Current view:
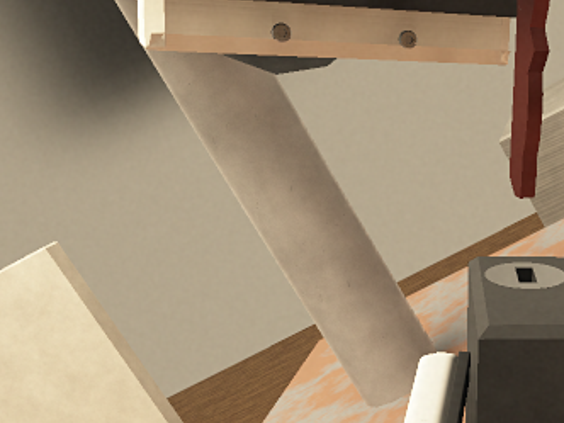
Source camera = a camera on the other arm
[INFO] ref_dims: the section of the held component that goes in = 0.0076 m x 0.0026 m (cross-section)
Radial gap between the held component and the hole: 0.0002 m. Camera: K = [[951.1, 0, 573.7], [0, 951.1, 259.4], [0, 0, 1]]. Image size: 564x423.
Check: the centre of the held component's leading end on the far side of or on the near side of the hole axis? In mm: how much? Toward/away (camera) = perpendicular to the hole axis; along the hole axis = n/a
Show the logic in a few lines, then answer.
Tip at [524, 196], hole at [525, 275]
Gap along the axis ≈ 12.7 mm
Pushed straight in, it lands at [521, 271]
Its miss has a component of 3.9 px to the far side
Scale that way ≈ 1.91 px/mm
Offset = 3.9 / 1.91 = 2.0 mm
=> Far side, 2.0 mm
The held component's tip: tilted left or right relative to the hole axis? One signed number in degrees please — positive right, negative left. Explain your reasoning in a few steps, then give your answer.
Tip at [524, 196]
20 mm back along its center line: [531, 71]
If it were straight, that would be at [529, 72]
The difference has a component of 1.9 px right
At about 6.39 px/mm, that's 1.9 / 6.39 = 0.3 mm
Its rear end leans asin(0.3 / 20) = 1° that way, so its tip points left
=> -1
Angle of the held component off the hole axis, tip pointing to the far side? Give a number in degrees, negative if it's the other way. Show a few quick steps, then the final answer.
If it were straight, the held component would be seen about 76° from end-on
It's seen about 80° from end-on
Its rear end leans 80 - 76 = 4° to the far side, so its tip points to the near side
=> -4
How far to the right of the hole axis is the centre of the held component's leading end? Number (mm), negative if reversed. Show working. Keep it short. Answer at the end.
Tip at [524, 196], hole at [525, 275]
Gap along the axis ≈ 12.7 mm
Pushed straight in, it lands at [521, 271]
Its miss has a component of 4.4 px left
Scale that way ≈ 6.05 px/mm
Offset = 4.4 / 6.05 = 0.7 mm
=> -0.7
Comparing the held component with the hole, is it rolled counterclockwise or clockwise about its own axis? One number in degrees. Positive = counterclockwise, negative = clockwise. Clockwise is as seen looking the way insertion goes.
18
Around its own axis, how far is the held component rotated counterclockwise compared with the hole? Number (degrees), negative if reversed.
18
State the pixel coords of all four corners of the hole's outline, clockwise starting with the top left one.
[514, 267], [532, 267], [537, 283], [519, 283]
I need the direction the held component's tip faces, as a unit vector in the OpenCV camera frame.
[-0.06, 0.97, 0.24]
